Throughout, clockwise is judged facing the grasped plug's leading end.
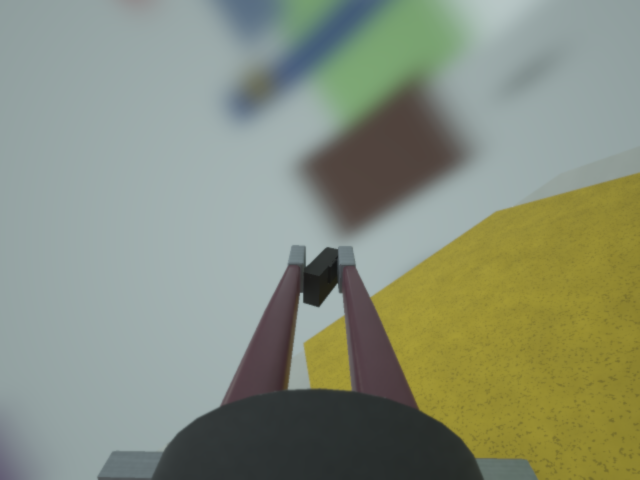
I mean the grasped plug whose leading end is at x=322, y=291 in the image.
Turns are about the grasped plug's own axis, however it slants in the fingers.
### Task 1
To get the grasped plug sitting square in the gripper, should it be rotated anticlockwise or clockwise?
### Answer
Clockwise

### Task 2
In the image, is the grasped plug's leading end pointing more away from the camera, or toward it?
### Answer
Away

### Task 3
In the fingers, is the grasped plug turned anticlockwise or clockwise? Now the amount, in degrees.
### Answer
Anticlockwise, 24 degrees
